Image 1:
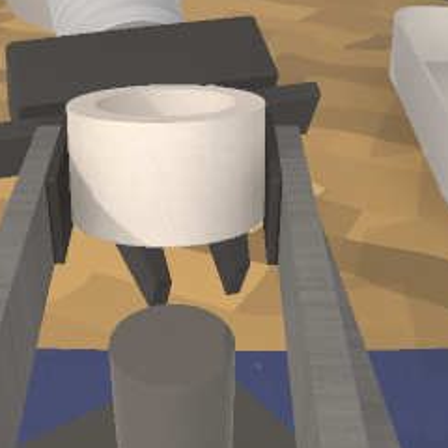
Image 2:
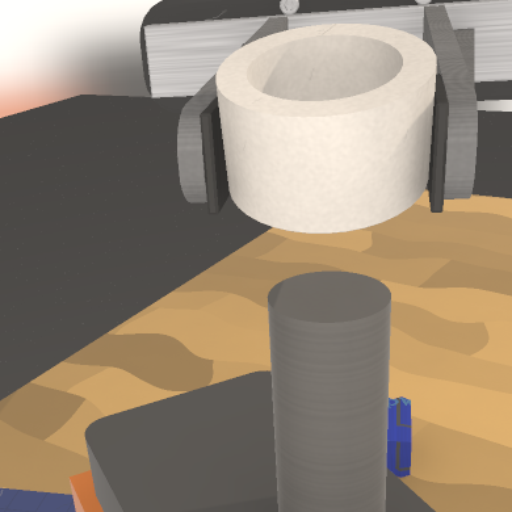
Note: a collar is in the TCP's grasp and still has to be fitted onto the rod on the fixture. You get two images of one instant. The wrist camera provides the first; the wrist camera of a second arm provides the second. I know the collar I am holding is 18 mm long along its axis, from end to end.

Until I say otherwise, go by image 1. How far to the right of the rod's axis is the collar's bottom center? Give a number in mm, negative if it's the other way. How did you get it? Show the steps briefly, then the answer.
Bottom at (168,214), rod at (171,343)
Gap along the axis ≈ 22.7 mm
Pushed straight on, it lands at (171,324)
Its miss has a component of 0.2 px left
Scale that way ≈ 5.85 px/mm
Offset = 0.2 / 5.85 = 0.0 mm
So: 0.0

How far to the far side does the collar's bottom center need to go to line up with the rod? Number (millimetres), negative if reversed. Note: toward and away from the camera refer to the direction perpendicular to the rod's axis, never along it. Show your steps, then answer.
Image 1: bottom at (168,214), rod at (171,343)
Image 2: bottom at (326,177), rod at (328,295)
Let g be the gap along the axis, d the offset away from image 1's camera, and s the offset to the right in image 1
s ≈ 0.0 mm
In image 1 it looks 20.3 mm out along the axis: 0.75 g + 0.66 d = 20.3
In image 2 it looks 18.4 mm out along the axis: 0.91 g - 0.42 d + 0.01 s = 18.4
Solving: g = 22.6 mm, d = 5.1 mm
So: -5.1

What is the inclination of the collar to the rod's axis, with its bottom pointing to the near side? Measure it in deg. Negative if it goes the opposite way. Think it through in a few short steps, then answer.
If it were straight, the collar would be seen about 57° from end-on
It's seen about 72° from end-on
Its rear end leans 72 - 57 = 15° to the far side, so its bottom points to the near side
So: 15
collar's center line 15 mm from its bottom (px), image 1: (166,122)
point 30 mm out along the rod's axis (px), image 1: (167,192)
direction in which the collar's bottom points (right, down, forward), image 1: [0.01, 0.97, 0.26]
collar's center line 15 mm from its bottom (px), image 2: (323,87)
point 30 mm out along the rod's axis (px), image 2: (326,123)
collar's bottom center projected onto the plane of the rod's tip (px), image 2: (327,307)

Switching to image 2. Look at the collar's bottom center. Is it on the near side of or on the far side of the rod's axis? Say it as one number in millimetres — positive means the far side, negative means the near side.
-5.0

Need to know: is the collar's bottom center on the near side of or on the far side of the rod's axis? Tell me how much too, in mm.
near side, 5.0 mm

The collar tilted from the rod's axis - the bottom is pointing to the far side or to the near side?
far side

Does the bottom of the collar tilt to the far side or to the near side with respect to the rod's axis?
far side
